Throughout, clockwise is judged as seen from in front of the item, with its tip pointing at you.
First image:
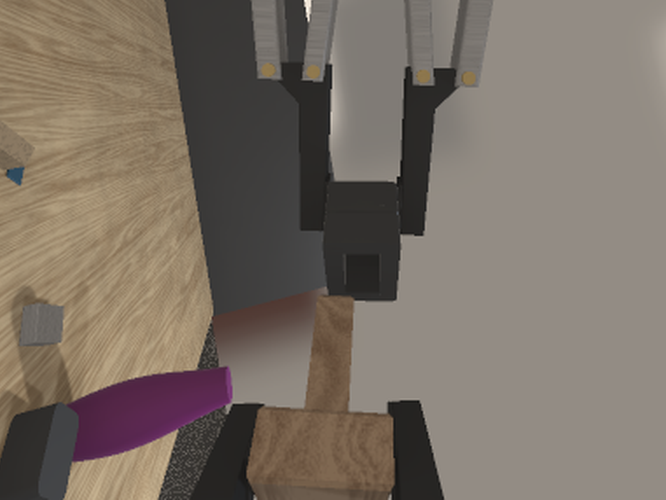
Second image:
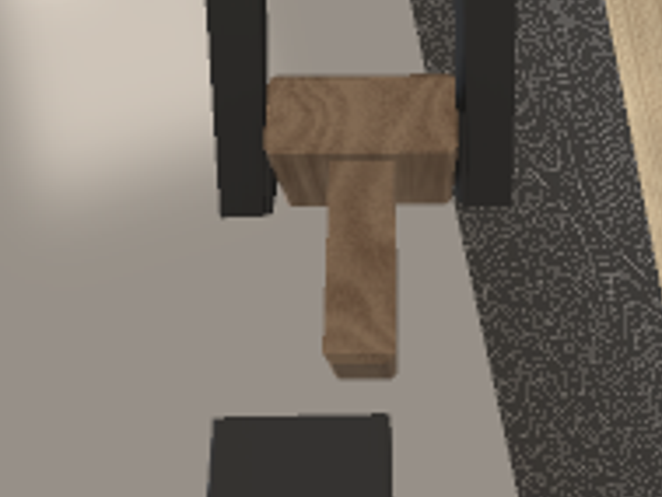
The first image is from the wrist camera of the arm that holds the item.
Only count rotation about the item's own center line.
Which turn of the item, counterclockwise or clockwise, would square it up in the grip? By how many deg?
3° clockwise
